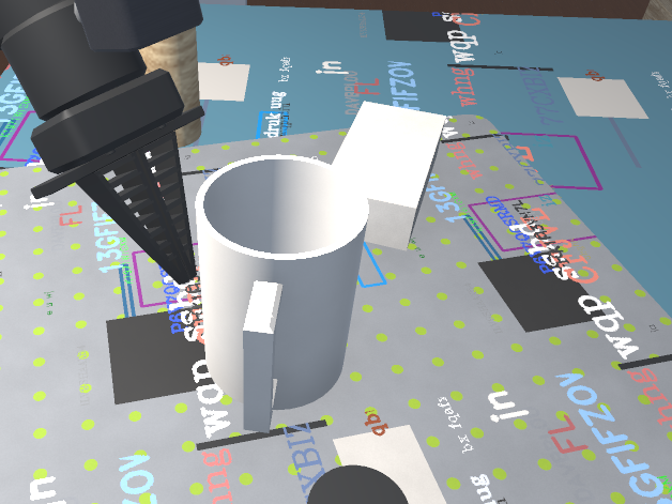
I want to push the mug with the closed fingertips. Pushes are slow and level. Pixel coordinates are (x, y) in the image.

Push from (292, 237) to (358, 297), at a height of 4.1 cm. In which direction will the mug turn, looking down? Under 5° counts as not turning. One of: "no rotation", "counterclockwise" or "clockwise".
clockwise
